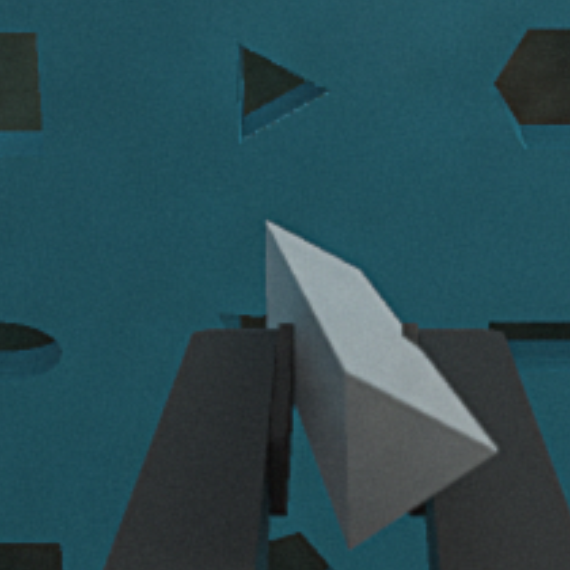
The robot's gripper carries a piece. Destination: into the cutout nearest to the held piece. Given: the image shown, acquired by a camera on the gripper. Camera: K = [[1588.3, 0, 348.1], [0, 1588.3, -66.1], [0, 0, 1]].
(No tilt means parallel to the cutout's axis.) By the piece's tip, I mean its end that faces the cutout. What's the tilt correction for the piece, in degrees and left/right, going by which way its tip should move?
6° right

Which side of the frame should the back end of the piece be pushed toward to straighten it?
Left

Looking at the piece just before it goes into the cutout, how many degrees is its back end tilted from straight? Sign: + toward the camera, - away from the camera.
+18°

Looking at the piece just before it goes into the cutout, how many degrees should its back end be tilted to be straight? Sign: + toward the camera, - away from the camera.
-18°

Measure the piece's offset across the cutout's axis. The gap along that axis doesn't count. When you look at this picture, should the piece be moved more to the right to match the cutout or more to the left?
left
